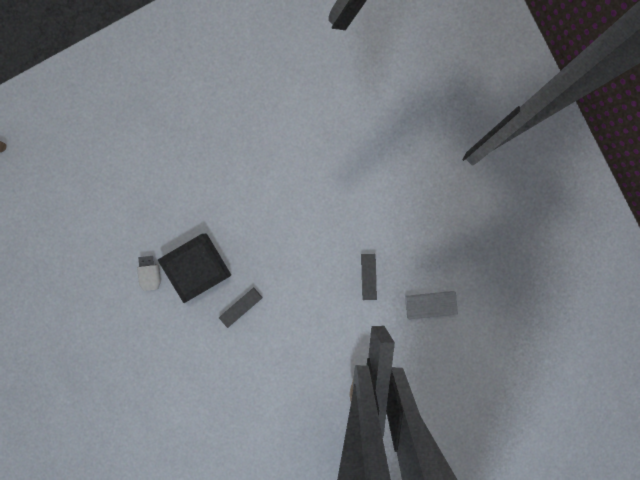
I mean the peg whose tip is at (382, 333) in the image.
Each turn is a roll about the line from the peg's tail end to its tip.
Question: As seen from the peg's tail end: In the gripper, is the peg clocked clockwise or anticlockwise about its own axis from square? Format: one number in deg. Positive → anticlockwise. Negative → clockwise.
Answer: -9
